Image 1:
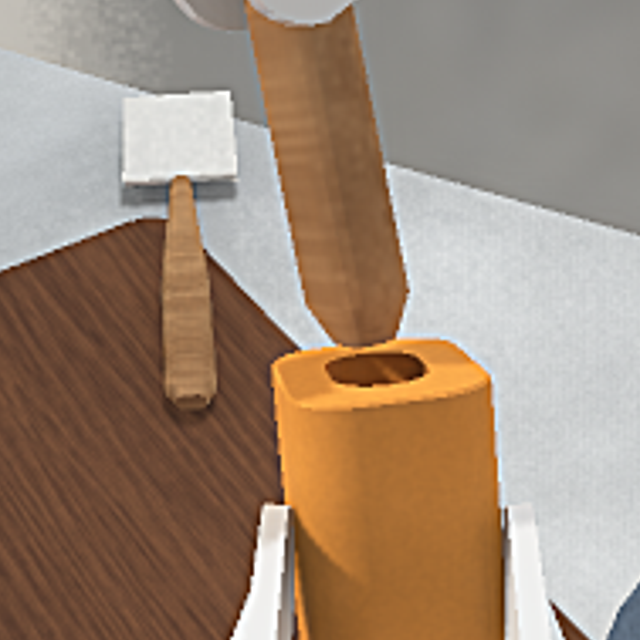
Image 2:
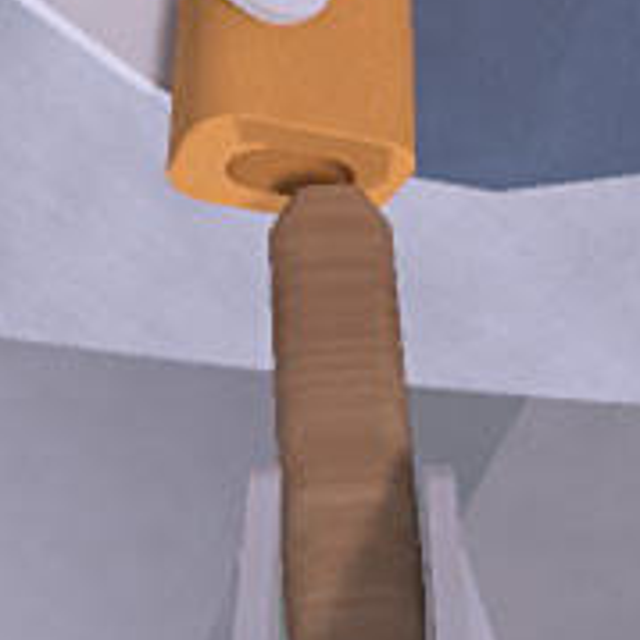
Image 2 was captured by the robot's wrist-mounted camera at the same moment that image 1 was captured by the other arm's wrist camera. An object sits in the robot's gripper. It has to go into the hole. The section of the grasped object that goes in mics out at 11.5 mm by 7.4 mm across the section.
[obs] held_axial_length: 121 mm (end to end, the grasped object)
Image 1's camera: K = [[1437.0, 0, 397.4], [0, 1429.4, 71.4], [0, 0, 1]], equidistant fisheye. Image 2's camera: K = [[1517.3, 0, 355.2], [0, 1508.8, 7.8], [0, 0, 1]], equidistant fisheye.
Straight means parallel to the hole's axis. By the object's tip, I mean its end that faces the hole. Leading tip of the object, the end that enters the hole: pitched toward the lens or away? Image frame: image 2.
Away

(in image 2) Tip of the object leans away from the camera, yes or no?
Yes

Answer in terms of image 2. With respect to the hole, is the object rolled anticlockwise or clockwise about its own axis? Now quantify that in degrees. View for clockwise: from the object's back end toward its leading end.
Anticlockwise, 21 degrees

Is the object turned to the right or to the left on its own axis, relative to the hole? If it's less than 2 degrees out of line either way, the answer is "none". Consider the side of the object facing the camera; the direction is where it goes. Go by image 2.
Left

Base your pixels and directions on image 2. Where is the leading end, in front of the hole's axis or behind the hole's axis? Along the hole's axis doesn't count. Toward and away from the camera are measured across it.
Behind

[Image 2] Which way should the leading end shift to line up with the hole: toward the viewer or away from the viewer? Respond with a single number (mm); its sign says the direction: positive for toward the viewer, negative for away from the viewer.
+1.1

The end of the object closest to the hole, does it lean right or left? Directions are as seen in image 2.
It leans left.

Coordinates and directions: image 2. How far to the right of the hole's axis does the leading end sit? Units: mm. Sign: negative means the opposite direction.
+3.6
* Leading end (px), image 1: (365, 339)
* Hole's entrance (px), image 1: (376, 368)
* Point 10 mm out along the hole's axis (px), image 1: (366, 257)
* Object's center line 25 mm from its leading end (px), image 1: (310, 67)
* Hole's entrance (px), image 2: (290, 174)
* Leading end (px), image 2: (327, 197)
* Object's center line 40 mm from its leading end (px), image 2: (354, 605)
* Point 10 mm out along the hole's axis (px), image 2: (288, 270)
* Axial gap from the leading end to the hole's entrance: 1.9 mm
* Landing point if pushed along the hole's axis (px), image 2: (328, 180)
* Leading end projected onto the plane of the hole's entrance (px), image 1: (366, 359)
